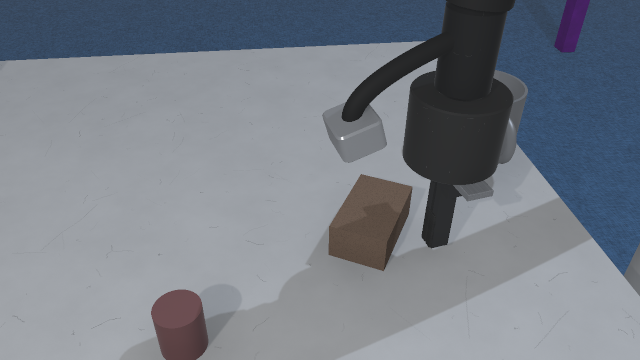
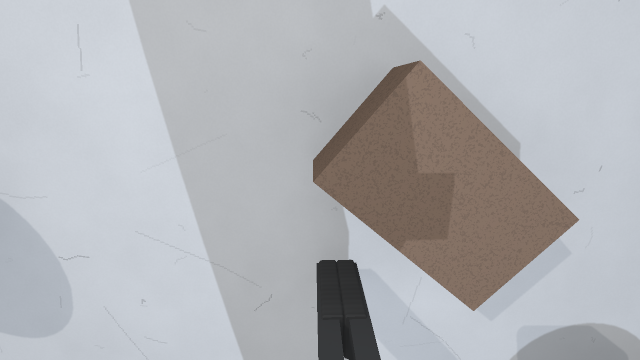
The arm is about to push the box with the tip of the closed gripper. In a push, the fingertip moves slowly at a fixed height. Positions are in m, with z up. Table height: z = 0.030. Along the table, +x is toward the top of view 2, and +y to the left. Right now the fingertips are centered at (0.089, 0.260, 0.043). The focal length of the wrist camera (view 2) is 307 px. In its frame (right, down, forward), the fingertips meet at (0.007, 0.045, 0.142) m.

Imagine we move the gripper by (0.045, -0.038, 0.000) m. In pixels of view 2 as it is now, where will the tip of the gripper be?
(426, 183)

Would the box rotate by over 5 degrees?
No
